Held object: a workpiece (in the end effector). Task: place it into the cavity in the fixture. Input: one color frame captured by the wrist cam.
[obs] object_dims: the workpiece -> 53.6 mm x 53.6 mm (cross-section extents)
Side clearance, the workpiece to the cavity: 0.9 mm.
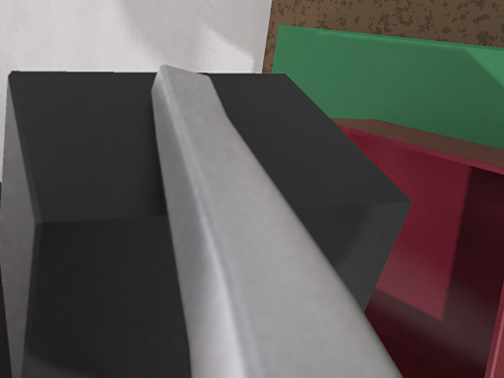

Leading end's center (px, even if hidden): [310, 218]
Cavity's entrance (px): [387, 254]
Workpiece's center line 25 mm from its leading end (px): [218, 224]
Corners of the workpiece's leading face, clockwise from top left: [289, 78], [412, 202], [334, 377], [245, 229]
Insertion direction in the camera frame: [0.85, 0.03, 0.53]
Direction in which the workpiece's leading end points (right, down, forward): [0.96, 0.00, 0.27]
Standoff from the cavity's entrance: 18.2 mm
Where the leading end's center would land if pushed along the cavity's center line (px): [358, 213]
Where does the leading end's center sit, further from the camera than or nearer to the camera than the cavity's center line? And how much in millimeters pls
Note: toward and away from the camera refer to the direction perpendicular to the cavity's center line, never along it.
5.6 mm further
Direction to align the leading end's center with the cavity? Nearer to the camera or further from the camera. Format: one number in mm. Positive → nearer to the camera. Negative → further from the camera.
5.6
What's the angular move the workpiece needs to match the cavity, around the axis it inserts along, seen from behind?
19.7 degrees counterclockwise
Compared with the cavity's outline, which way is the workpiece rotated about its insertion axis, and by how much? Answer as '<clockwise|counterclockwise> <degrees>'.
clockwise 19.7
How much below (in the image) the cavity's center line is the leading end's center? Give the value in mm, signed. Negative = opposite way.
-11.2
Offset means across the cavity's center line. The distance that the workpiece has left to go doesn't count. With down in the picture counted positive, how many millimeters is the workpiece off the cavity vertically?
-11.2 mm
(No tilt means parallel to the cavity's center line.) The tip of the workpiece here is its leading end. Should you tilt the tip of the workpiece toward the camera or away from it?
away
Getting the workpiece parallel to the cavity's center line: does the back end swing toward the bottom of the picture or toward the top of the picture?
Down
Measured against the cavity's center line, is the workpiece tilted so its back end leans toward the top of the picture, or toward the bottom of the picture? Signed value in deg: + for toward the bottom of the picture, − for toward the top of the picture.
-3.2
